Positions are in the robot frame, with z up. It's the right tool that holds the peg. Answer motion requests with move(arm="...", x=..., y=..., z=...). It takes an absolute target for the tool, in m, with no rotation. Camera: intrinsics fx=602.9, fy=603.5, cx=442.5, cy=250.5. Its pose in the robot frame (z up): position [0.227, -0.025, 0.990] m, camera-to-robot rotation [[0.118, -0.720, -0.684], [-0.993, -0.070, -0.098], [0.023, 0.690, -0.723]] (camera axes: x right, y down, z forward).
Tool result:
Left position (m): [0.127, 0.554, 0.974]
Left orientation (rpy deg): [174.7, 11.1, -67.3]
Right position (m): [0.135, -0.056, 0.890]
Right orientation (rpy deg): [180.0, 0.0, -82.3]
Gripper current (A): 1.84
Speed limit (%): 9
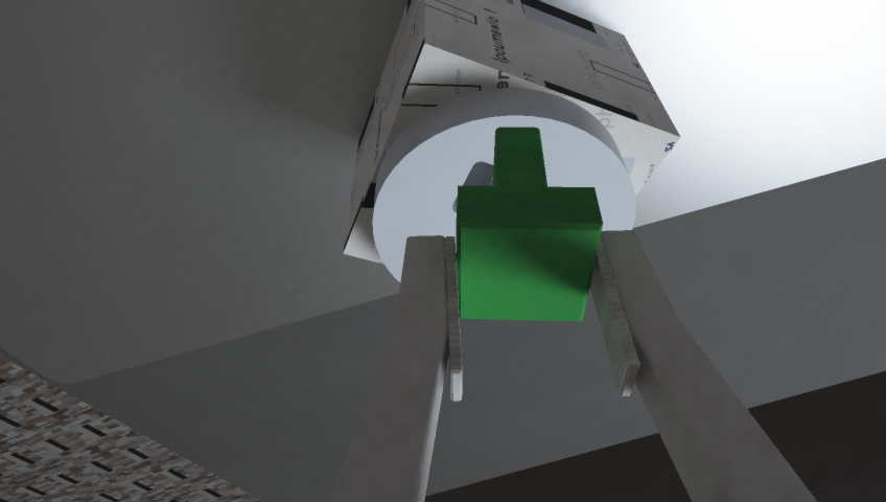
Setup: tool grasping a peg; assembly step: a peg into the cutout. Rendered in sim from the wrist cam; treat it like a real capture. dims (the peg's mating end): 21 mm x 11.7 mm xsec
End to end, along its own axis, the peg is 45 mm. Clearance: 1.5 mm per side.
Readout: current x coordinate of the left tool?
0.127
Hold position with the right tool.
move(arm="right", x=0.135, y=-0.056, z=0.890)
